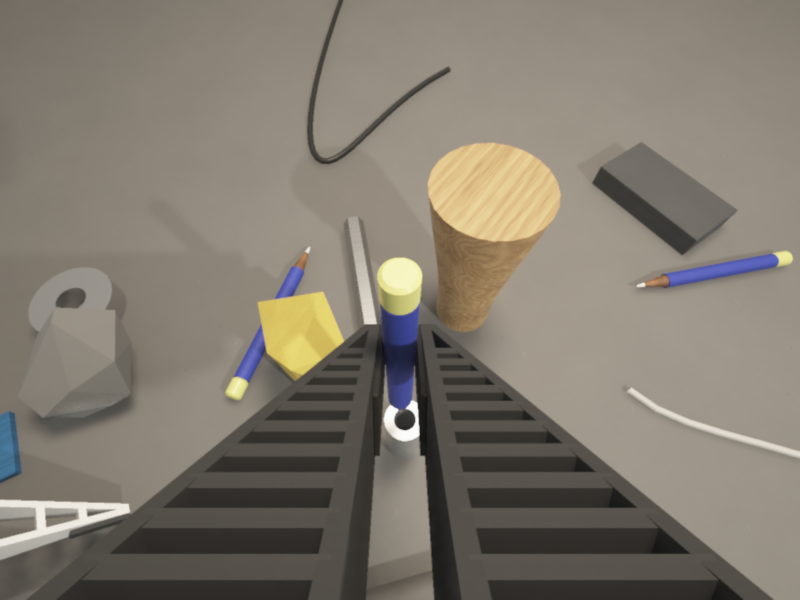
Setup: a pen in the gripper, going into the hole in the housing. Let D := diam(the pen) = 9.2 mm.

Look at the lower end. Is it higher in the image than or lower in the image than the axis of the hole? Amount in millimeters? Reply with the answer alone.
Higher, 1.3 mm

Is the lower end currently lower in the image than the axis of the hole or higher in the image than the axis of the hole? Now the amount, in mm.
Higher, 1.3 mm
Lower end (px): (400,411)
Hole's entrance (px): (404,419)
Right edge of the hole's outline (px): (416,419)
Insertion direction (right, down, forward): [0.00, 0.49, 0.87]
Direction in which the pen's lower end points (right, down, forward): [0.00, 0.49, 0.87]

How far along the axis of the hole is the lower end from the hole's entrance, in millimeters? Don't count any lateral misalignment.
Unclear from nearly end-on: probably 0 to 17 mm. A look from the side would help.
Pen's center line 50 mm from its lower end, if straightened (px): (400,369)
